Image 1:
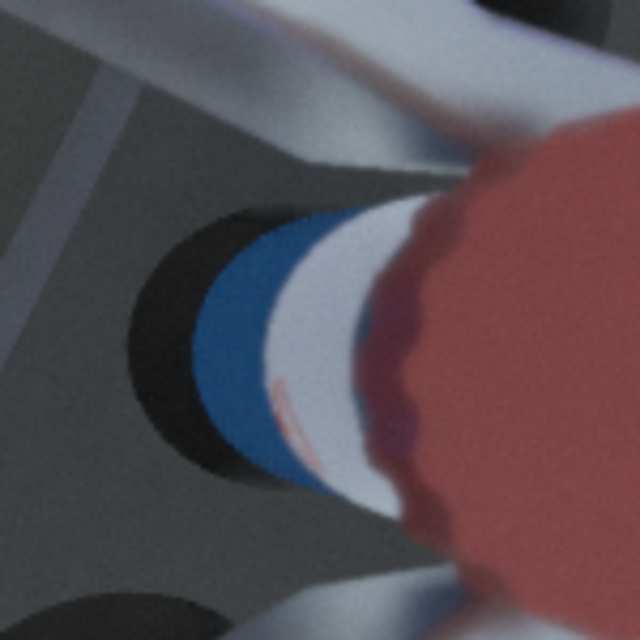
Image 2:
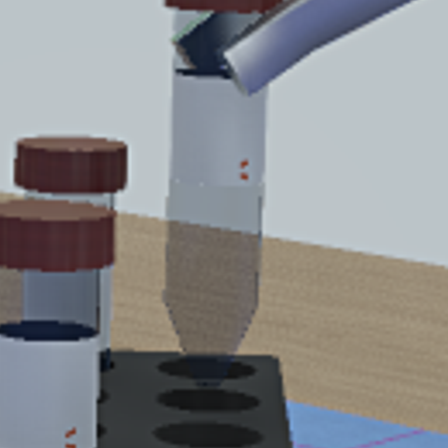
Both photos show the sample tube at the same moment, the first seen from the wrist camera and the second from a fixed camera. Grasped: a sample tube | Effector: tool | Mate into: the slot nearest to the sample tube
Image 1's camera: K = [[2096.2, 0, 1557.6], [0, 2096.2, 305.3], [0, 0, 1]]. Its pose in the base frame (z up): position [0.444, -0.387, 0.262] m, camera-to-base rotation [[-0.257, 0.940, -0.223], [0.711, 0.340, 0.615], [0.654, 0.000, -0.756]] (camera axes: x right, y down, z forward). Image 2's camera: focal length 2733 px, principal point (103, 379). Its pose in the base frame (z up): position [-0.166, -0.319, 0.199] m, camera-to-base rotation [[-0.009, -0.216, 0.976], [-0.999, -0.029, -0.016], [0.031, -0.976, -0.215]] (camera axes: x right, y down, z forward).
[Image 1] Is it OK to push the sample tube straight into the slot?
Yes. It's lined up and straight, so push it straight in.
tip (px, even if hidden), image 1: (308, 347)
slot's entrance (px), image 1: (299, 346)
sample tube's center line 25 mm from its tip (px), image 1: (377, 352)
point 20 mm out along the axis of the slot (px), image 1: (352, 350)
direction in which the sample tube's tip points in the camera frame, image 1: [-0.65, 0.00, 0.76]
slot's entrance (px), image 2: (207, 400)
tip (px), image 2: (207, 385)
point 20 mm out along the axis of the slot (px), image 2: (210, 313)
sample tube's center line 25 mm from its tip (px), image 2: (212, 276)
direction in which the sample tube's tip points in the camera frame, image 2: [-0.03, 0.98, 0.22]
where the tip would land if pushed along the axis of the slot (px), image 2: (207, 400)
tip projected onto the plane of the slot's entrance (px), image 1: (299, 346)
